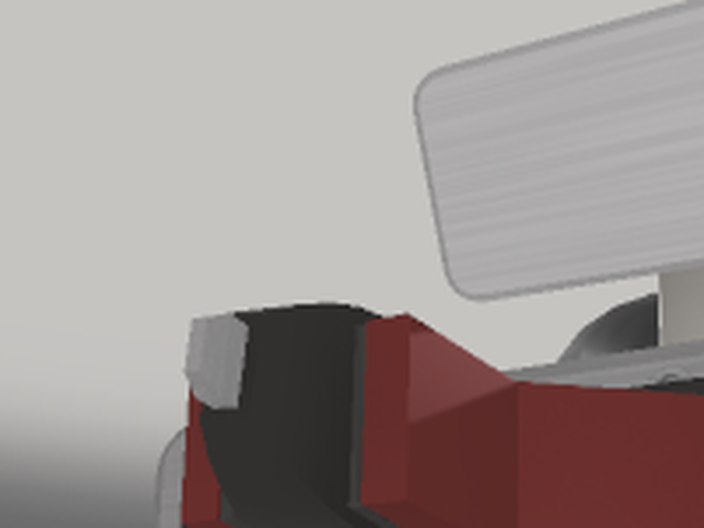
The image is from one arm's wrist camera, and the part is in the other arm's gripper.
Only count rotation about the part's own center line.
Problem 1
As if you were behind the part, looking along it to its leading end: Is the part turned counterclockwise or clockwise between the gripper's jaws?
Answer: Counterclockwise
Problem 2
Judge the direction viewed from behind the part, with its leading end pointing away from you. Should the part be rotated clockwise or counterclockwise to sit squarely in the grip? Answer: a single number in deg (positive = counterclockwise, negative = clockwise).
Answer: -5
